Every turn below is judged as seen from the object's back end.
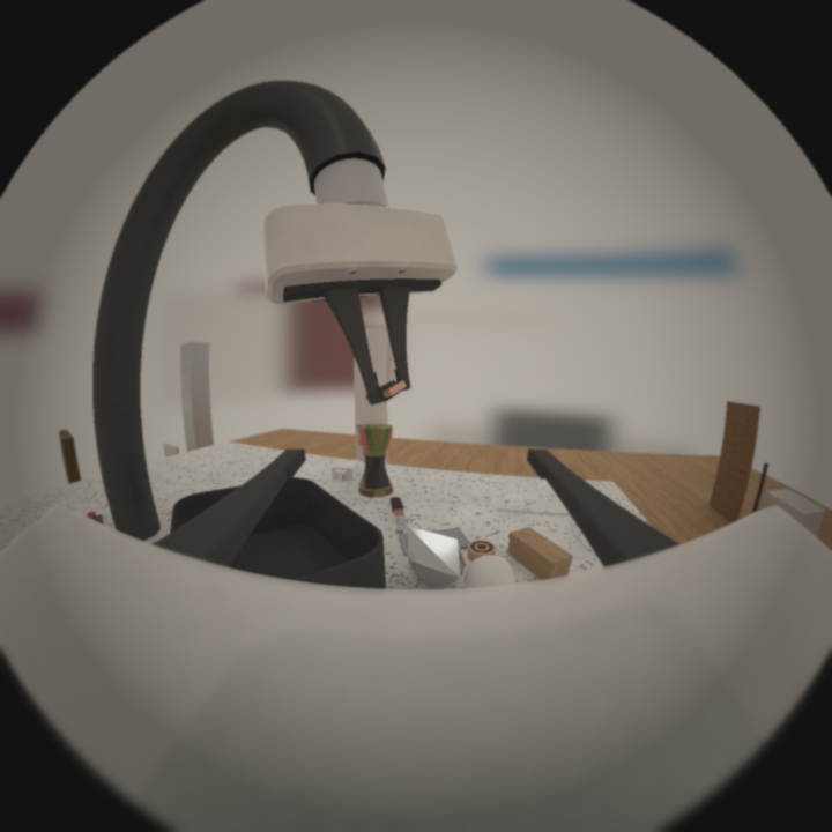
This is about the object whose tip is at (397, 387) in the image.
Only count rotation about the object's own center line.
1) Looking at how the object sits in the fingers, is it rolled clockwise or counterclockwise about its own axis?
clockwise
